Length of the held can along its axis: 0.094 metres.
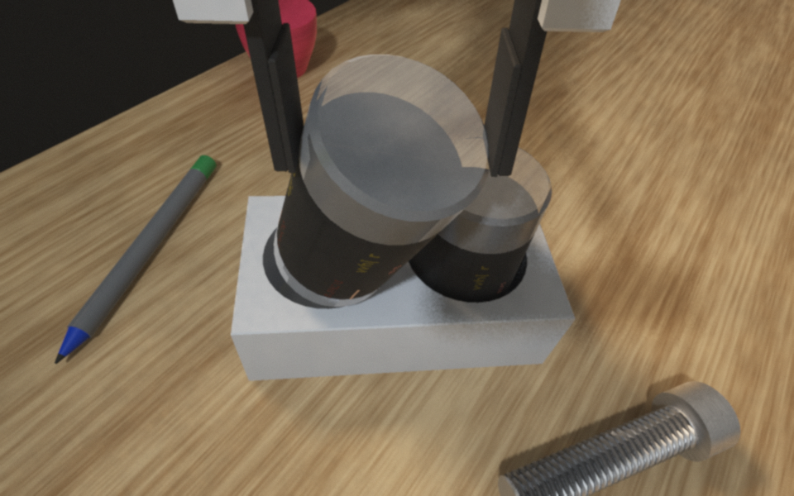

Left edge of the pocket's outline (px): (262, 256)
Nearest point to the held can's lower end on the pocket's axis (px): (327, 237)
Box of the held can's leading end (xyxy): [278, 201, 384, 302]
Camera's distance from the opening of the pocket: 22.5 cm
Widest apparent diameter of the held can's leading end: 109 px
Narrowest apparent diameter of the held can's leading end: 99 px
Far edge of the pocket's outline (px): (326, 207)

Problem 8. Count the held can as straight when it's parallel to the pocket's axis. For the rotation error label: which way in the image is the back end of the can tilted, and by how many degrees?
Right, 12°

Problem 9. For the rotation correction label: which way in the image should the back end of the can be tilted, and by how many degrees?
Left, 12°
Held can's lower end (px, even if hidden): (333, 250)
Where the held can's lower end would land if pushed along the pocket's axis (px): (334, 267)
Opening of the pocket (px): (327, 254)

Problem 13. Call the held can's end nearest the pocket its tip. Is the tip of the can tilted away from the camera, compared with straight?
Yes

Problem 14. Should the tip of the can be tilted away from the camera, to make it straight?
No

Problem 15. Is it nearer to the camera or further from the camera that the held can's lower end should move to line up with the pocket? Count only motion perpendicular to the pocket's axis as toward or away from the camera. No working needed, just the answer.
Further

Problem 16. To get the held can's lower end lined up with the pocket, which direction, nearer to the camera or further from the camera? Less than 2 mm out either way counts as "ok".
Further
